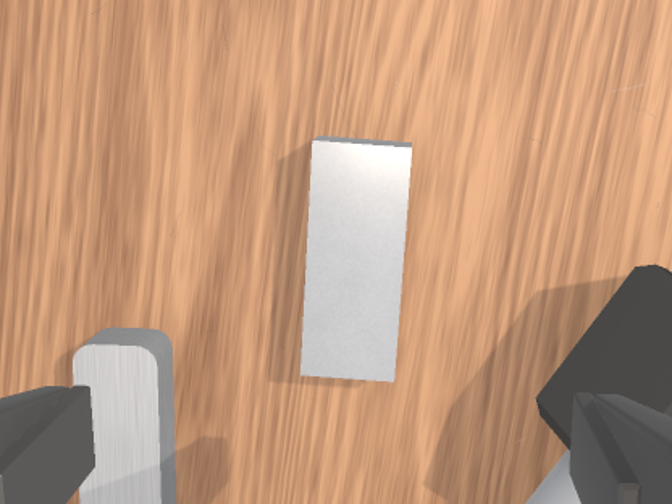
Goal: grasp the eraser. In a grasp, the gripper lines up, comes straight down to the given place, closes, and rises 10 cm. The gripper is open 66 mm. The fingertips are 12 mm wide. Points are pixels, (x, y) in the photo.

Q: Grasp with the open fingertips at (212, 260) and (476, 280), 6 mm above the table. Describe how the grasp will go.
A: It's held firmly, and lifts cleanly.
